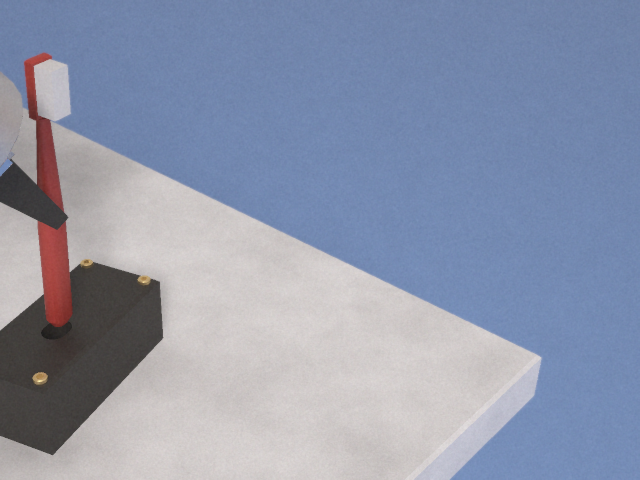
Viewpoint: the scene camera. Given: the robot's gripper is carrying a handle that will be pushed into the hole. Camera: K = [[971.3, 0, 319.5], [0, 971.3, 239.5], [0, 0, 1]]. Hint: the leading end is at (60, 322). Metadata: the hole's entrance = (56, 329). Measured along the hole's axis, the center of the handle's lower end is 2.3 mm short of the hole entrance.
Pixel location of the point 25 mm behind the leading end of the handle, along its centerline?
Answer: (56, 278)

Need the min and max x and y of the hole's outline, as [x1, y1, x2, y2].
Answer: [41, 319, 71, 339]

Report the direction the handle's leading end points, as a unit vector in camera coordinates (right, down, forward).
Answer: [-0.08, 0.84, 0.54]

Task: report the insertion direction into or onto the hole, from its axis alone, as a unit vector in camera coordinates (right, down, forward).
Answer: [-0.04, 0.85, 0.53]

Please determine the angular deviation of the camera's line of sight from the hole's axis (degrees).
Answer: 54

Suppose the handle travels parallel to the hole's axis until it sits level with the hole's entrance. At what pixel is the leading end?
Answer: (60, 326)

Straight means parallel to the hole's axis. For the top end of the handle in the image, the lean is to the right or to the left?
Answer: right

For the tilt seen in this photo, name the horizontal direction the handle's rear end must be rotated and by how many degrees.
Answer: Left, 2°

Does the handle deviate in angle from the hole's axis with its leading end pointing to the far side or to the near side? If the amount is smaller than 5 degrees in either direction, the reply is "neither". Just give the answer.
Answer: neither

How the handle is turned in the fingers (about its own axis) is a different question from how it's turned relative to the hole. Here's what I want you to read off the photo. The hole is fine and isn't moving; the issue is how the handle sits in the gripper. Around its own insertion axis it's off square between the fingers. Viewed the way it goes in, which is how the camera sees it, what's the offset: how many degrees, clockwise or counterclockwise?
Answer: 21 degrees counterclockwise

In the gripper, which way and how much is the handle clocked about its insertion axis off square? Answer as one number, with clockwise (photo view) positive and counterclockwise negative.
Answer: -21°

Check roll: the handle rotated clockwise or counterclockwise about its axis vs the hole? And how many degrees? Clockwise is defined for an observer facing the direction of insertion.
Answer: 7 degrees clockwise

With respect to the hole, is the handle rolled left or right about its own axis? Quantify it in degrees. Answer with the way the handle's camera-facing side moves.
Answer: 7 degrees left
